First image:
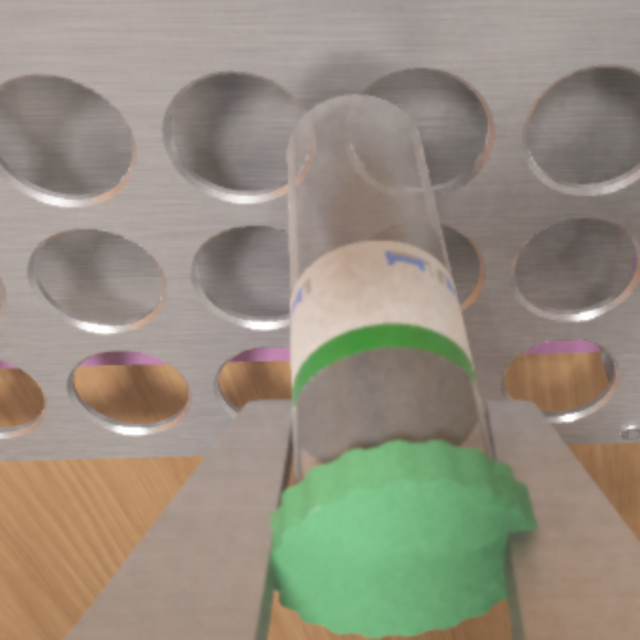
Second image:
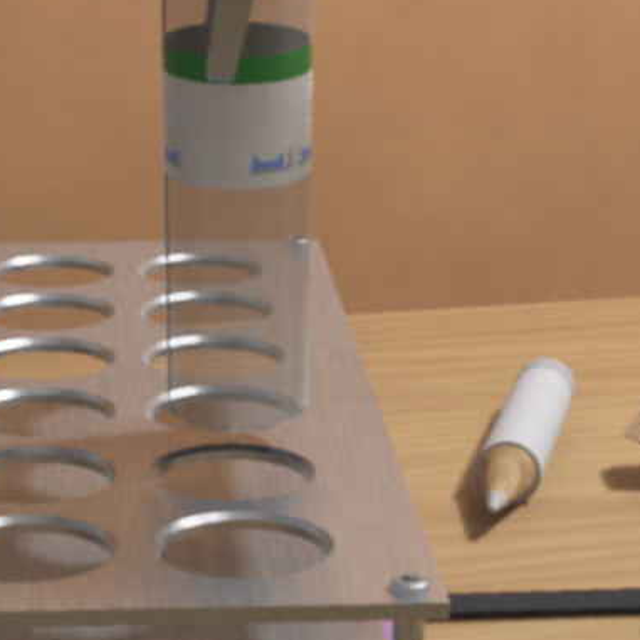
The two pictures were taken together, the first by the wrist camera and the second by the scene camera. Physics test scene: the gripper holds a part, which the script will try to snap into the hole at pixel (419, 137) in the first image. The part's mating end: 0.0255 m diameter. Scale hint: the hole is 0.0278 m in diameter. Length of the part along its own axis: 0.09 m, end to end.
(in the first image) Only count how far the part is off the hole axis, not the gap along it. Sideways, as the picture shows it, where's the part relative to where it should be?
Too far left

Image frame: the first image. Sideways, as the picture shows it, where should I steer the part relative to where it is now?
Further right

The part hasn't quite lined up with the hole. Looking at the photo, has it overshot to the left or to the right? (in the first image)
It has overshot to the left.

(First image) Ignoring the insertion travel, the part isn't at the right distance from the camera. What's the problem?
It's too close to the camera.

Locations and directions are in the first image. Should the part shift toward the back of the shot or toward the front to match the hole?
Toward the back

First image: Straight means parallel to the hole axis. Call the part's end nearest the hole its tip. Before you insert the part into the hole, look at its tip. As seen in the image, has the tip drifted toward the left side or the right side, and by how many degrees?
The left side, 4 degrees
